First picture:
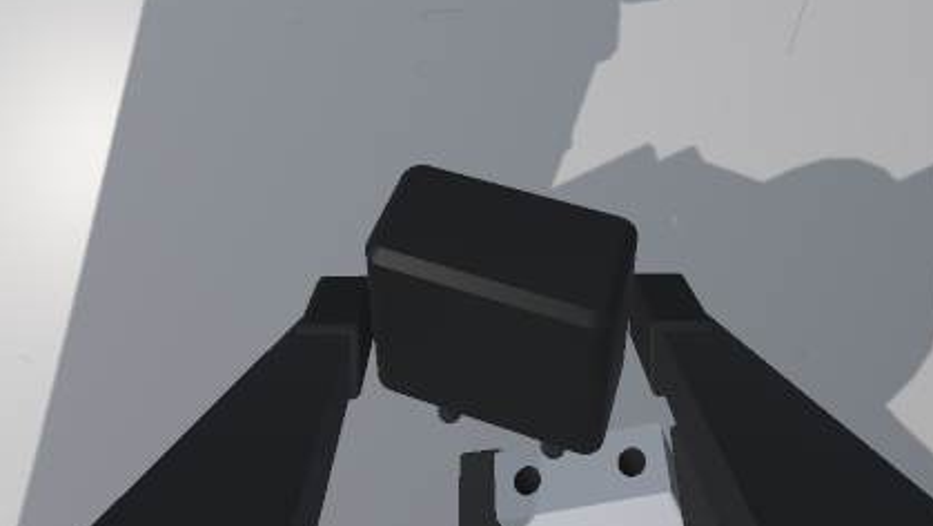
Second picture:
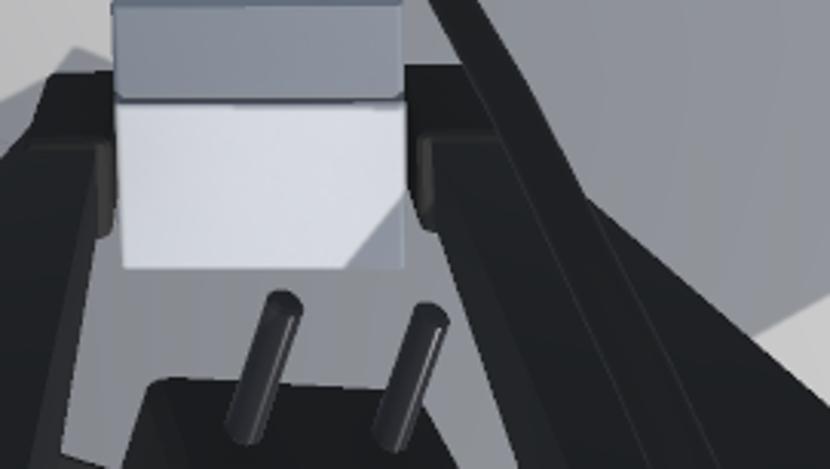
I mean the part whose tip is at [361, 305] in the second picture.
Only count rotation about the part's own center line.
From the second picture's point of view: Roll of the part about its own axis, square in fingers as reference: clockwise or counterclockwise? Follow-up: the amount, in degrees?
Counterclockwise, 20.0°

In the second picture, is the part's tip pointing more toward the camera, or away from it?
Toward

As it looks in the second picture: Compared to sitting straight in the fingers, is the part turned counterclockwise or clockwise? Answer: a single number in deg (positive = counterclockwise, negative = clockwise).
20.0
